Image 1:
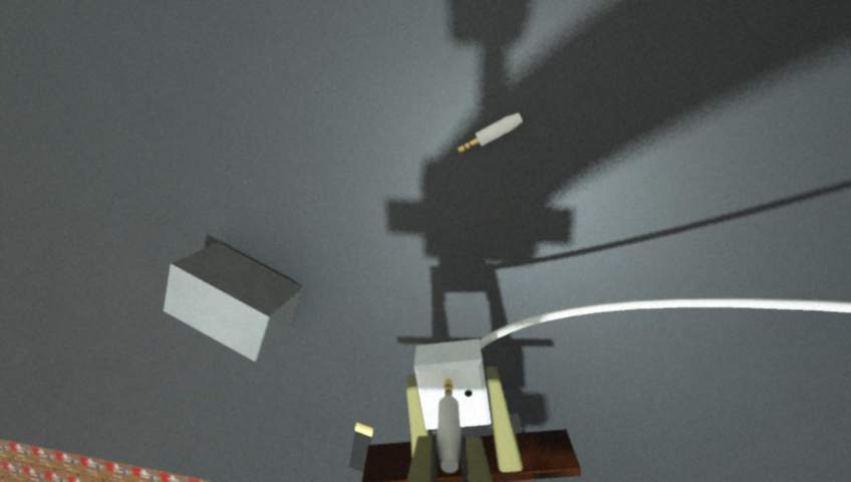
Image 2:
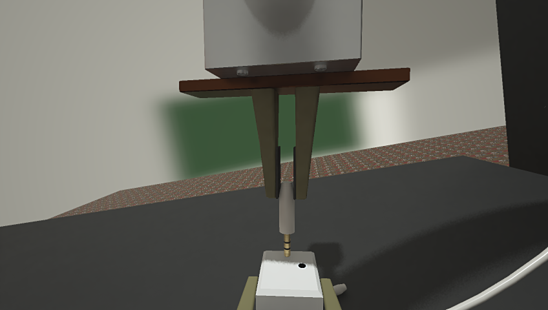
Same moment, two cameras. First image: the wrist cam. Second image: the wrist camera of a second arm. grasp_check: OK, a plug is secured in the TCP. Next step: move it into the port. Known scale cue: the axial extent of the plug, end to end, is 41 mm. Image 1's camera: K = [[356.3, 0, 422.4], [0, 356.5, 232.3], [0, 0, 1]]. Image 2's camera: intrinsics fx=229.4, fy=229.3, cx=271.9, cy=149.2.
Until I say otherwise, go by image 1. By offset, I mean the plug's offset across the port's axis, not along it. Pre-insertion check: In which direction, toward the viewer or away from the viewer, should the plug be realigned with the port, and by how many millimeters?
Away from the viewer, 6.9 mm
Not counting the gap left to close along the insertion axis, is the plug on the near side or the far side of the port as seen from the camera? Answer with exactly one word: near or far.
near
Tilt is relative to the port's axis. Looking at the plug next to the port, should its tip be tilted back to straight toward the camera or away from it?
Its tip should be tilted back toward the camera.
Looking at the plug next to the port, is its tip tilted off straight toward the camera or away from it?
Its tip is tilted off away from the camera.
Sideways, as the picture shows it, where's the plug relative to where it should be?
Too far left
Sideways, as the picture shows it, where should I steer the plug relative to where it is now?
Further right
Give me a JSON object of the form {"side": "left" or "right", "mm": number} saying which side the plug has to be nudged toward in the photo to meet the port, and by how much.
{"side": "right", "mm": 8.2}
